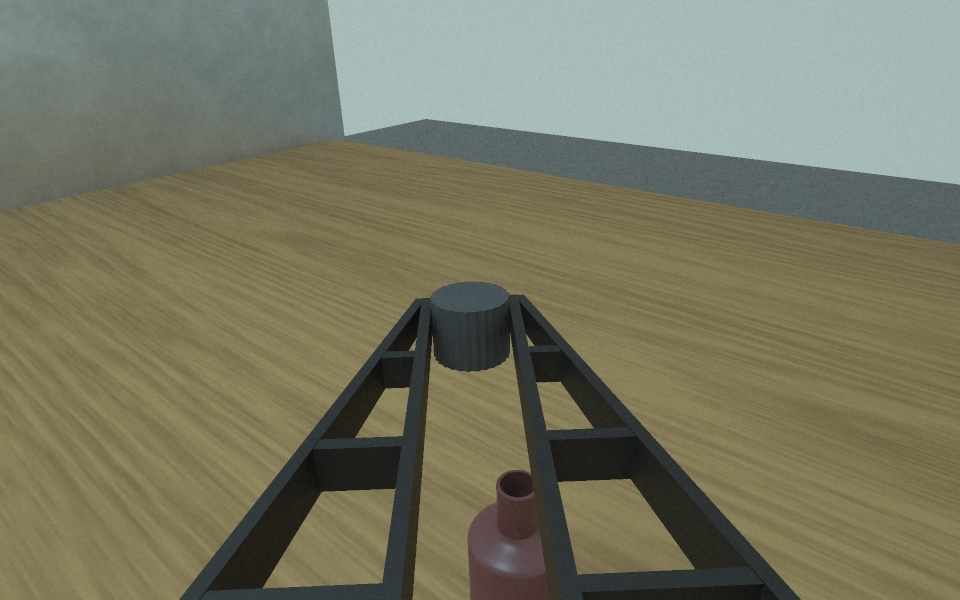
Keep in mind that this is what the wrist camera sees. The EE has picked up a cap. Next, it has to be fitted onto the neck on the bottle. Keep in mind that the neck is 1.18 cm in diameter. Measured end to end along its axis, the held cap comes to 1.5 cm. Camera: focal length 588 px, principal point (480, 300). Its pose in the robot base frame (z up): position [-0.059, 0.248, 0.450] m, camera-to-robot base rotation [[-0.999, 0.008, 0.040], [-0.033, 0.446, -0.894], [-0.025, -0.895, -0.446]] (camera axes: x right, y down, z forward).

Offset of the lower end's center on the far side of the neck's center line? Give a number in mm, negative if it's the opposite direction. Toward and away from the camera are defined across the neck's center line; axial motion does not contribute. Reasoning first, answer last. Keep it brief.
Lower end at (472, 352), neck at (517, 484)
Gap along the axis ≈ 41.0 mm
Pushed straight on, it lands at (476, 478)
Its miss has a component of 6.3 px away from the camera
Scale that way ≈ 2.61 px/mm
Offset = 6.3 / 2.61 = 2.4 mm
Answer: 2.4
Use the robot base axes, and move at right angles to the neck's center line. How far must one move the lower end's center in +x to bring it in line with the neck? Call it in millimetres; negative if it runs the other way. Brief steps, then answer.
Move right ≈ 11.3 mm, along [-1.00, -0.02, 0.00]
Move away from the camera ≈ -2.4 mm, along [0.02, -1.00, 0.00]
x: 11.3 × -1.0 + -2.4 × 0.02 = -11.3 mm
Answer: -11.3
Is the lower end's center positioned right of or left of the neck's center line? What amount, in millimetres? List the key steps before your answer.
Lower end at (472, 352), neck at (517, 484)
Gap along the axis ≈ 41.0 mm
Pushed straight on, it lands at (476, 478)
Its miss has a component of 40.8 px left
Scale that way ≈ 3.62 px/mm
Offset = 40.8 / 3.62 = 11.3 mm
Answer: 11.3 mm left
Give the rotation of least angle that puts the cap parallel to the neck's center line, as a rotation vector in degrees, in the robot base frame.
[-3, 0, 0]
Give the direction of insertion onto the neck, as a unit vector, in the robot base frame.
[0.00, 0.00, -1.00]
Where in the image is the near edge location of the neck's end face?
(518, 500)
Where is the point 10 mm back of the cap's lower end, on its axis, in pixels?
(470, 315)
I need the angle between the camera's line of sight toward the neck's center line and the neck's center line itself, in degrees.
46
